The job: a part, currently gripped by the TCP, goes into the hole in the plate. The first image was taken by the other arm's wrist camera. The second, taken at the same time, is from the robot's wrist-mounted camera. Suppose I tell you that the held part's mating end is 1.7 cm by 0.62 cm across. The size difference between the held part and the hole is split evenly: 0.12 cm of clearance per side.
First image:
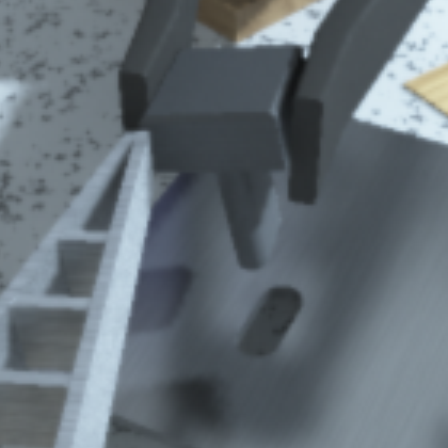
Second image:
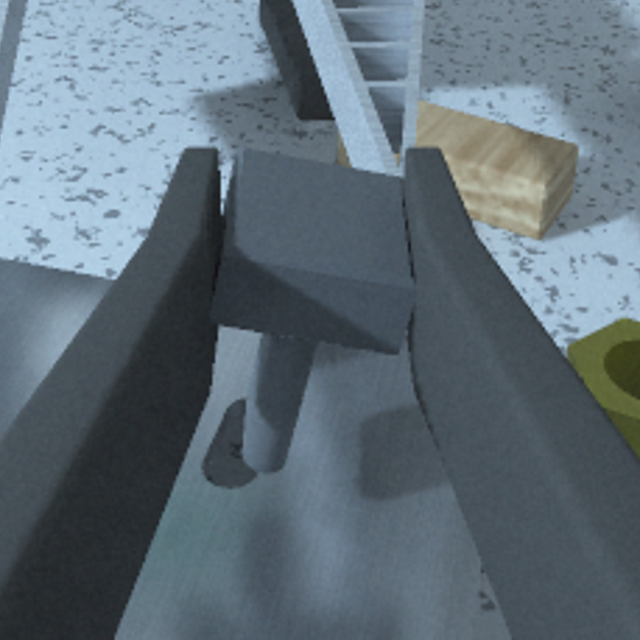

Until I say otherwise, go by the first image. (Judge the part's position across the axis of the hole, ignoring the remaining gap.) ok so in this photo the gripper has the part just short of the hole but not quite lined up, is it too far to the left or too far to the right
too far to the left
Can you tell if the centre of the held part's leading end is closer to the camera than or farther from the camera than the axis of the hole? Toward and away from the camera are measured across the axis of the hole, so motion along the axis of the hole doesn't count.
Farther
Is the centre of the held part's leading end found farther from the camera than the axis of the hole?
Yes
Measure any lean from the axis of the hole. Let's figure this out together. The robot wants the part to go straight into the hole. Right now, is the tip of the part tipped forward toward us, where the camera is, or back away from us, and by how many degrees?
Forward toward us, 5 degrees.
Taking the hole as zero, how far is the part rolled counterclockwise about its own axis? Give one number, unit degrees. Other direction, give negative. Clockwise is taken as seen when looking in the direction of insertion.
14
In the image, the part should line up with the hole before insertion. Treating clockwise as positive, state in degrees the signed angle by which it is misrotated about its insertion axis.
-14°
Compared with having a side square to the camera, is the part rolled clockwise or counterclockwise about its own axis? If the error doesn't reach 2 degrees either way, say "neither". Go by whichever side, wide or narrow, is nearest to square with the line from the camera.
Clockwise
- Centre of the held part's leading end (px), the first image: [260, 243]
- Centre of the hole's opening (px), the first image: [269, 320]
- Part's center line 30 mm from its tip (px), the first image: [231, 115]
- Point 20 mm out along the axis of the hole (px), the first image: [267, 249]
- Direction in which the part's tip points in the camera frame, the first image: [0.16, 0.80, 0.57]
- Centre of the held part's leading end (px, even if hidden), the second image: [265, 429]
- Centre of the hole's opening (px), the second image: [241, 440]
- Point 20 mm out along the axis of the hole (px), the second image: [244, 331]
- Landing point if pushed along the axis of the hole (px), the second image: [262, 490]
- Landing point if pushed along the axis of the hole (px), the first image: [261, 281]
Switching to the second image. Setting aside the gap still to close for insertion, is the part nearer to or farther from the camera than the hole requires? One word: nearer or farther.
nearer
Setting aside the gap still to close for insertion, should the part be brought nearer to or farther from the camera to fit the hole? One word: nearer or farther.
farther
